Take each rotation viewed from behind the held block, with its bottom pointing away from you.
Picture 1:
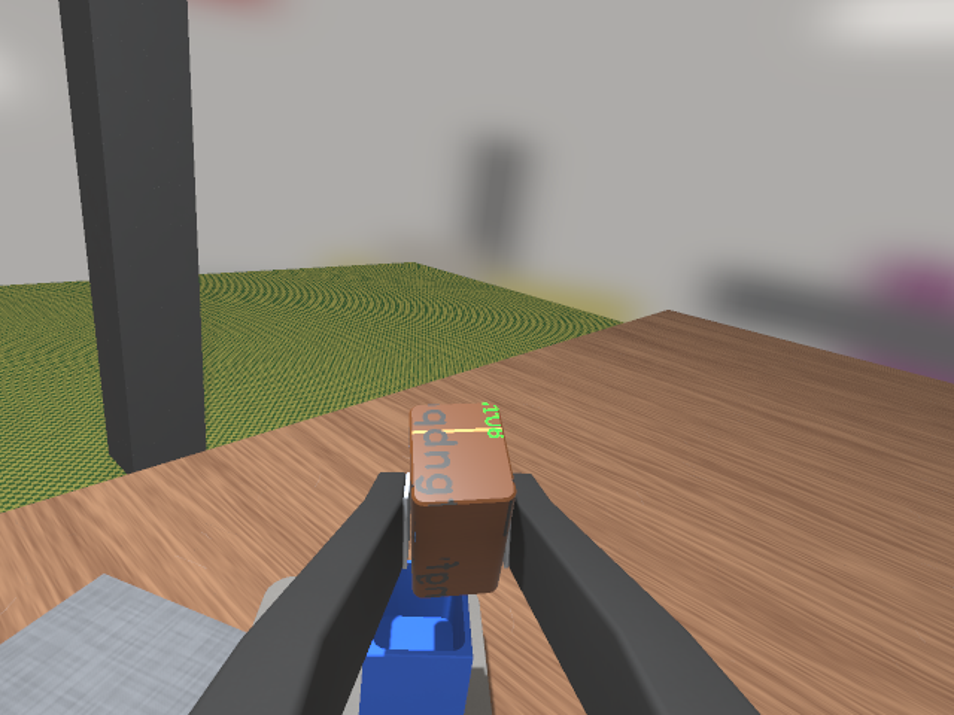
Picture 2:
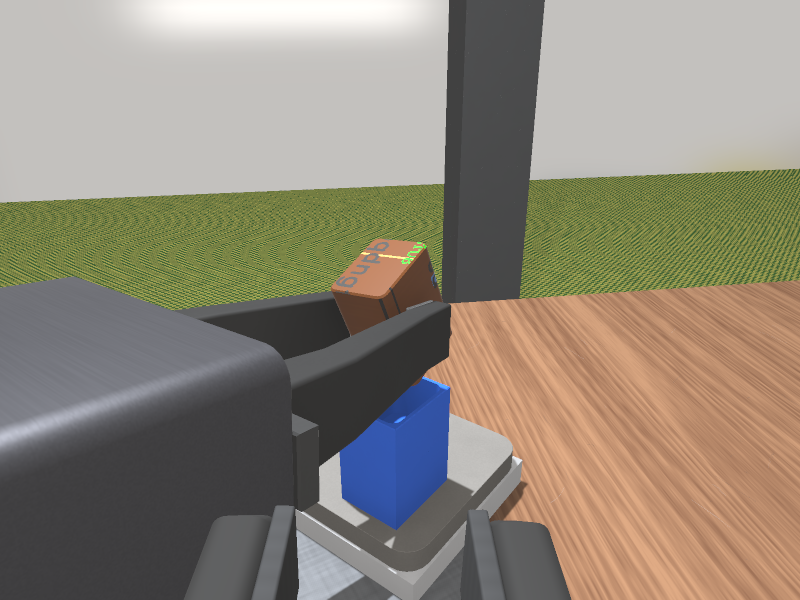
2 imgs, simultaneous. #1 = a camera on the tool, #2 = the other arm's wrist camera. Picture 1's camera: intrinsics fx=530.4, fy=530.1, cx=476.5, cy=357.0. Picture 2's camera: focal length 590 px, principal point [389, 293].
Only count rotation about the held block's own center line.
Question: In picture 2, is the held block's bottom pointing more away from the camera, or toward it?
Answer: Away
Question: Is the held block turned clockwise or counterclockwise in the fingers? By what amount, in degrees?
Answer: 4° counterclockwise
